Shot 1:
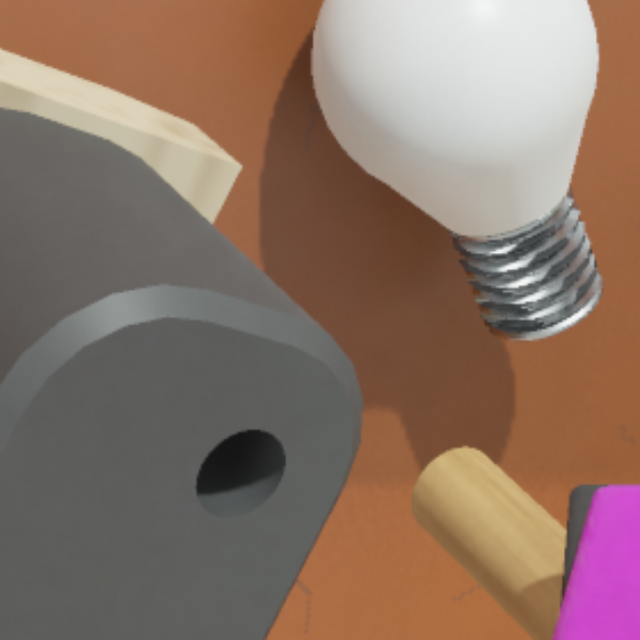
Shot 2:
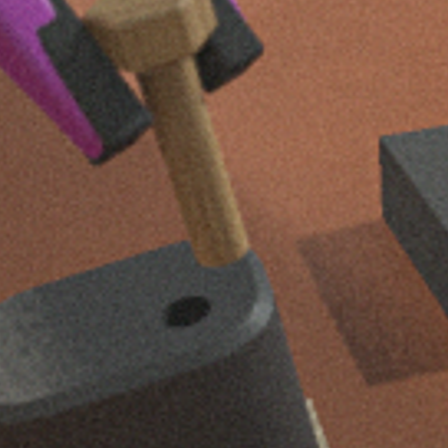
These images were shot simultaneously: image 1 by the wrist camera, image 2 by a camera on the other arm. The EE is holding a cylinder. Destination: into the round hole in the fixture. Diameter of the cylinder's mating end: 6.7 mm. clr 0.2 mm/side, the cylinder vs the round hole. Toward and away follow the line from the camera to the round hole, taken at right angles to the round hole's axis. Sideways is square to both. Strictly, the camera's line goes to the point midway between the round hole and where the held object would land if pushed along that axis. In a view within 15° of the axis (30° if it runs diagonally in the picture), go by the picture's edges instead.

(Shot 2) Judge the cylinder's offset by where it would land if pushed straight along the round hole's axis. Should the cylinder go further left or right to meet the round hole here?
left
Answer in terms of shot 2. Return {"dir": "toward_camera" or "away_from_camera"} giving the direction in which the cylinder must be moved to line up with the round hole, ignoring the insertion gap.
{"dir": "away_from_camera"}
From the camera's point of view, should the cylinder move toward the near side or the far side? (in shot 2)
Toward the far side.
